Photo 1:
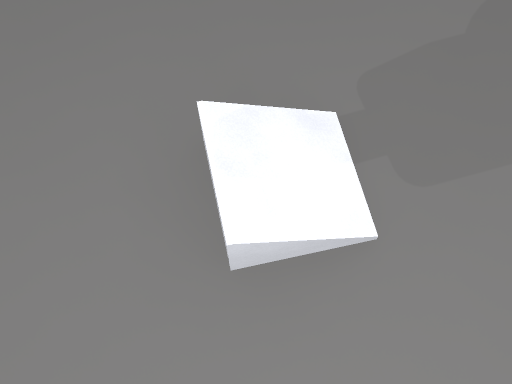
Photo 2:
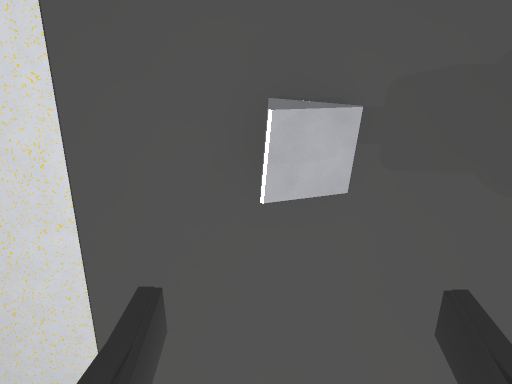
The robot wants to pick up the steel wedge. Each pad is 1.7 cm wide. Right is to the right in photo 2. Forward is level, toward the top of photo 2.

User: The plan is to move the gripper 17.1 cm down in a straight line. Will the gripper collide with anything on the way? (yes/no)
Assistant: yes
